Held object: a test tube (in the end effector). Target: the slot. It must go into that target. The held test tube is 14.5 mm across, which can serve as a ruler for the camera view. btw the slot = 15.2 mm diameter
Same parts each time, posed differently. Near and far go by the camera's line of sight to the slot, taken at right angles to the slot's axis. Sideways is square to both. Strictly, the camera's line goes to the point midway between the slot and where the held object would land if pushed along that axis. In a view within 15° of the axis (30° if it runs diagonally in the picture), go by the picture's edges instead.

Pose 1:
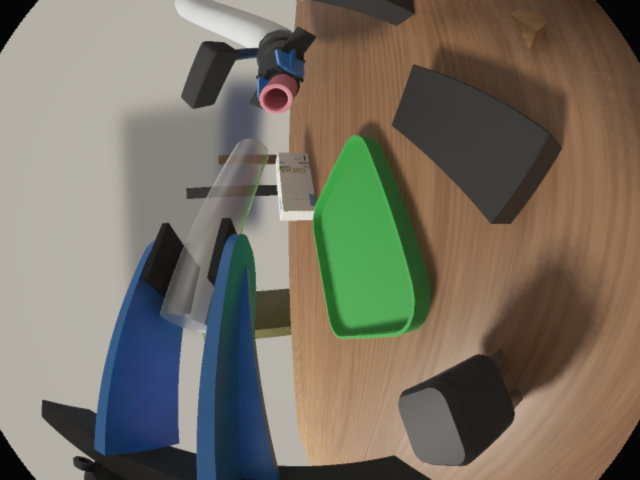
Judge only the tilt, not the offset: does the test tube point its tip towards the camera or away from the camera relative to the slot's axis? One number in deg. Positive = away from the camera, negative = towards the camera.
-2
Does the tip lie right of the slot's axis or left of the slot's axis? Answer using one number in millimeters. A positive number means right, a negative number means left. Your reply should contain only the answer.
1
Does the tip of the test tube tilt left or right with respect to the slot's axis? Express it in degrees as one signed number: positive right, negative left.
2

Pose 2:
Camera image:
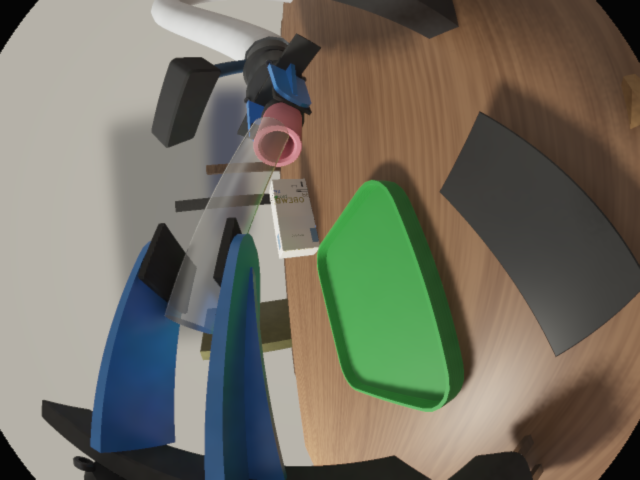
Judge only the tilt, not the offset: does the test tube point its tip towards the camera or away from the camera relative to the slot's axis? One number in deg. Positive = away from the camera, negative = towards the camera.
-19
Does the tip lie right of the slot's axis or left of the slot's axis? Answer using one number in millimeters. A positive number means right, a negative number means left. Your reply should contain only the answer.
-4
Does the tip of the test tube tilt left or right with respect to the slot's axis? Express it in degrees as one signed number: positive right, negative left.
11

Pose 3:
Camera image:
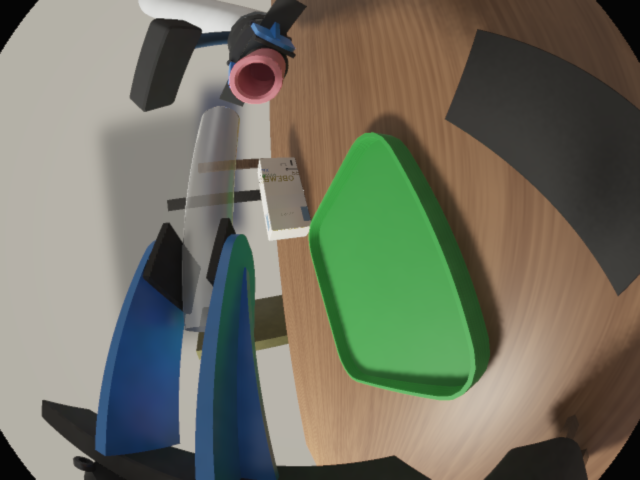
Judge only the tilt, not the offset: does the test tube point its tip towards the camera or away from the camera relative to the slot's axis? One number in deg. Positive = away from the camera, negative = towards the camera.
-17
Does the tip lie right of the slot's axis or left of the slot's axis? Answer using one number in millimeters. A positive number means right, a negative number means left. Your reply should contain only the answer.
-3
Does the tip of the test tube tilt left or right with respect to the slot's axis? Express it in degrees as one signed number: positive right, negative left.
-16
